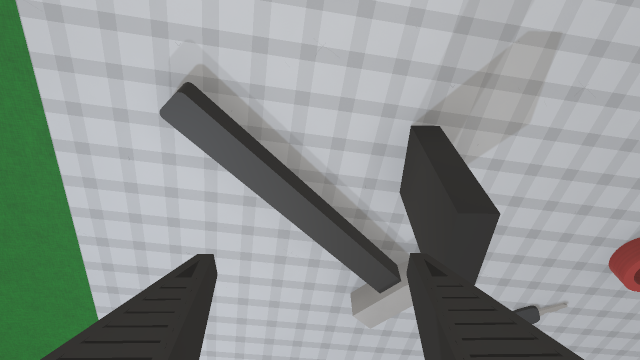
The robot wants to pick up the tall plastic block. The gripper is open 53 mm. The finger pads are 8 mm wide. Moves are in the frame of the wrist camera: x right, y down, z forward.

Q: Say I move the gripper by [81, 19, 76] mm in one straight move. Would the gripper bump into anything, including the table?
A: No.

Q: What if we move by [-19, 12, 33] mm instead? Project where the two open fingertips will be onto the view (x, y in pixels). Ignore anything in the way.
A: [190, 277] and [336, 277]

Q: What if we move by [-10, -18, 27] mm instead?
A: [208, 195] and [360, 195]

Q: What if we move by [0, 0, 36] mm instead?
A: [243, 242] and [385, 241]

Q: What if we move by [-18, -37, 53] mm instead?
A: [207, 146] and [334, 146]
